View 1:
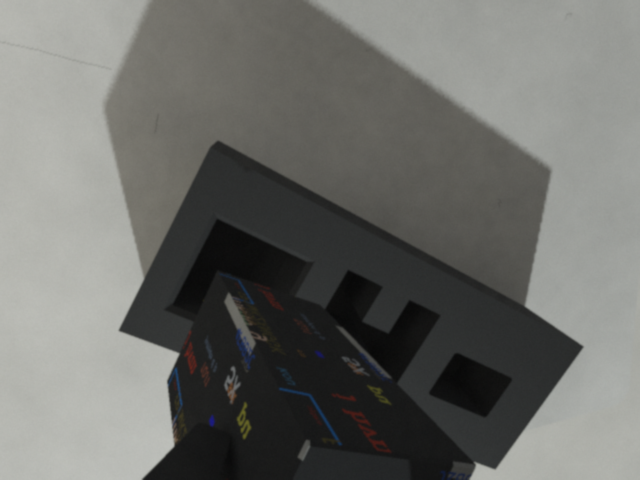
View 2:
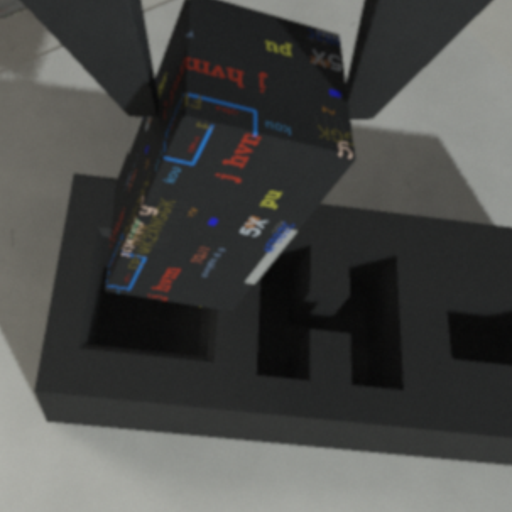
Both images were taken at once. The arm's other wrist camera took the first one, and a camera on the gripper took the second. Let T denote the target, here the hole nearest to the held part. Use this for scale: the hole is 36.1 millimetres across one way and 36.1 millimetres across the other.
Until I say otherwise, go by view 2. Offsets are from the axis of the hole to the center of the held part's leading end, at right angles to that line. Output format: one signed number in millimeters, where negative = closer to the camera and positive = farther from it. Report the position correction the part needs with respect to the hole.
0.7
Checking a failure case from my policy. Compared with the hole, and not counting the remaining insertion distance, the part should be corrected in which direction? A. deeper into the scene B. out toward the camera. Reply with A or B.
A
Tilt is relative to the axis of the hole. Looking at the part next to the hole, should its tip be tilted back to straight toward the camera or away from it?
Its tip should be tilted back away from the camera.
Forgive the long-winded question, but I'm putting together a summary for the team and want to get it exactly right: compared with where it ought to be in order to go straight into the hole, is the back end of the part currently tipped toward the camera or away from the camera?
Away
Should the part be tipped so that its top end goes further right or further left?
left
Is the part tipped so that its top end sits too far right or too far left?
right
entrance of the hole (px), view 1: (240, 285)
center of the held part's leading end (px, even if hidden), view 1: (247, 339)
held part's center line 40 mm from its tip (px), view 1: (294, 434)
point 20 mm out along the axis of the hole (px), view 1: (239, 309)
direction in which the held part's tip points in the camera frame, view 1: [-0.40, -0.26, 0.88]
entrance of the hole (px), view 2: (153, 292)
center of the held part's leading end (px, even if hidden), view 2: (172, 246)
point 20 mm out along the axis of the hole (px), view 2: (157, 266)
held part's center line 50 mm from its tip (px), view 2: (239, 125)
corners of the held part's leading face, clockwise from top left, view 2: (117, 185), (229, 208), (229, 310), (106, 290)
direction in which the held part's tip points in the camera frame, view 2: [-0.32, 0.50, 0.81]
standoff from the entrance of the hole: 35.8 mm
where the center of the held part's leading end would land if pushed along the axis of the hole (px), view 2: (163, 296)
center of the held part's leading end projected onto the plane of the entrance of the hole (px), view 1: (247, 290)
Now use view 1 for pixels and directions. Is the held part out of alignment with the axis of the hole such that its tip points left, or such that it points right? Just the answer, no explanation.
left
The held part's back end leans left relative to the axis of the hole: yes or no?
no
